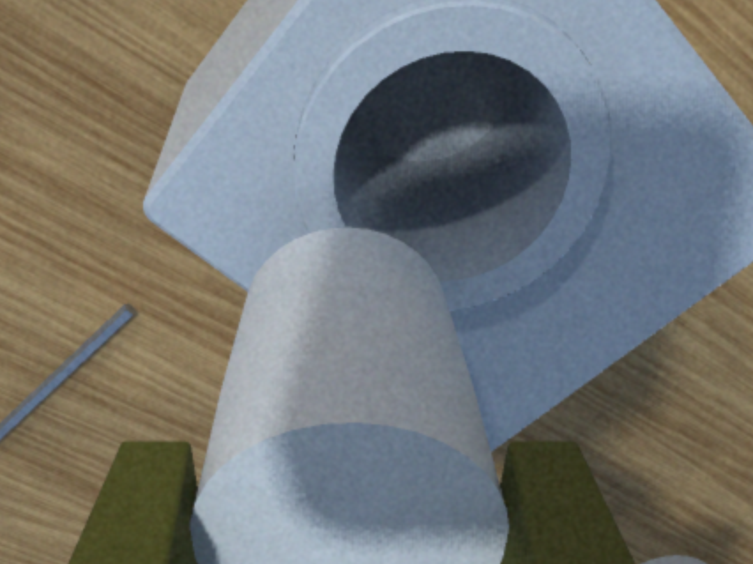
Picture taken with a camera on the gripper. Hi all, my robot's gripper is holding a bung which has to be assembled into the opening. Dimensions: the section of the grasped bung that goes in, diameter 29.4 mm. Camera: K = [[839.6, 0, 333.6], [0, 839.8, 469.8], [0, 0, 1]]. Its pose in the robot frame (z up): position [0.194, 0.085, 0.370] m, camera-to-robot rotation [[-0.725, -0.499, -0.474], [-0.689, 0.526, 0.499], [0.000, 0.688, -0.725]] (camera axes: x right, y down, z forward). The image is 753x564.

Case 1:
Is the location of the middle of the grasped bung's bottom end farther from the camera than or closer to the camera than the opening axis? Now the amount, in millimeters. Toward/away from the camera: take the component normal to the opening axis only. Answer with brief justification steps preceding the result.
Leading end at (345, 320), opening at (451, 177)
Gap along the axis ≈ 8.0 mm
Pushed straight in, it lands at (344, 288)
Its miss has a component of 95.4 px farther from the camera
Scale that way ≈ 6.87 px/mm
Offset = 95.4 / 6.87 = 13.9 mm
So: Farther, 13.9 mm
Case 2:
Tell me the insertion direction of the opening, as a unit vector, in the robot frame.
[0.00, 0.00, -1.00]
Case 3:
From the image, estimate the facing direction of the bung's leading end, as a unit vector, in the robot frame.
[0.00, 0.00, -1.00]
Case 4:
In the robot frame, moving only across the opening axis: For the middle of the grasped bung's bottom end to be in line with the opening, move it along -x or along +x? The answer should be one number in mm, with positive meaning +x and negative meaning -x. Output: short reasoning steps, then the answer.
Move right ≈ 15.5 mm, along [-0.61, -0.79, 0.00]
Move farther from the camera ≈ -13.9 mm, along [-0.79, 0.61, 0.00]
x: 15.5 × -0.61 + -13.9 × -0.79 = 1.5 mm
So: 1.5
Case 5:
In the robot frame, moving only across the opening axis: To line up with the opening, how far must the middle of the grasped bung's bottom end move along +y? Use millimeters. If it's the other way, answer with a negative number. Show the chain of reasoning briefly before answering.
Move right ≈ 15.5 mm, along [-0.61, -0.79, 0.00]
Move farther from the camera ≈ -13.9 mm, along [-0.79, 0.61, 0.00]
y: 15.5 × -0.79 + -13.9 × 0.61 = -20.7 mm
So: -20.7
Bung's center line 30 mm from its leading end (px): (348, 477)
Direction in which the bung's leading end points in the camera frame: [0.00, -0.69, 0.73]
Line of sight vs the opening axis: 25 degrees
